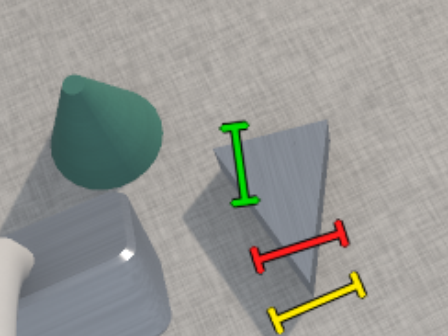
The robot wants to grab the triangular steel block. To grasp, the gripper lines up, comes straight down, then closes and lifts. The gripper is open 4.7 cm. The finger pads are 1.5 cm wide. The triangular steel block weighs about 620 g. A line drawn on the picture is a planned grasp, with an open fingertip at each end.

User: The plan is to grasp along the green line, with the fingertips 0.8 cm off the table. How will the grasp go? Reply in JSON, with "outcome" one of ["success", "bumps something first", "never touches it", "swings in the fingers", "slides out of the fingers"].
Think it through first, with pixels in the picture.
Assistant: Open fingertips: [234, 126] and [245, 201]
Way in: a finger hits the triangular steel block at [243, 191].
Answer: {"outcome": "bumps something first"}
